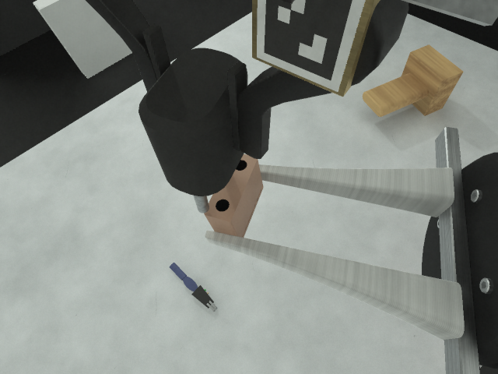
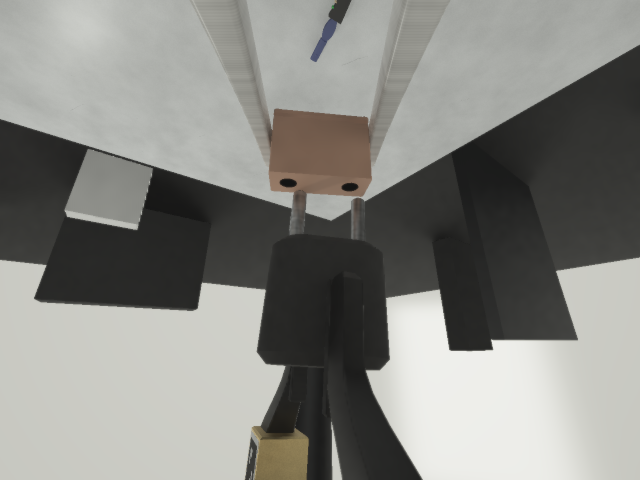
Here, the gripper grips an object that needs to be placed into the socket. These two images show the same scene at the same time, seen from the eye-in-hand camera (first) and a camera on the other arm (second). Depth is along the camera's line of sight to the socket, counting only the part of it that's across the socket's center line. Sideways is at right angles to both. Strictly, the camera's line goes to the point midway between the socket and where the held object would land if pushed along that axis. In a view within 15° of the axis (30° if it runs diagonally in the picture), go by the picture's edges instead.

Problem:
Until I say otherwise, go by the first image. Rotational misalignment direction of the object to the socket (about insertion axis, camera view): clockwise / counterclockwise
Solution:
clockwise

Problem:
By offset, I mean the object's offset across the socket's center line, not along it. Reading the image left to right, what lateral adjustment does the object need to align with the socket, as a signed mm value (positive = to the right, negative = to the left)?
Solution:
+6.6 mm

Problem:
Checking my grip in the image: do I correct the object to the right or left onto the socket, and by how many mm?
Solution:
Right, 6.6 mm

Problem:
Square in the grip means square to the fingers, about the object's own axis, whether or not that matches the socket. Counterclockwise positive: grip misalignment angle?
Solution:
+12°

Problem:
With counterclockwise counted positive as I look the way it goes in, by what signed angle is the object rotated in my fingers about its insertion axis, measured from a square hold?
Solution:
12°

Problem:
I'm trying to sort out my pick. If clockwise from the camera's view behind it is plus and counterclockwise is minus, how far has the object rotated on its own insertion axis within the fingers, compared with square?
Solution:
-12°

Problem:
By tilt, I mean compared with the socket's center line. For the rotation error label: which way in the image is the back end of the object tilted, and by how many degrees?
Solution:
Right, 7°

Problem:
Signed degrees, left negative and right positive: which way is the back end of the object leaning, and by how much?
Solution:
+7°
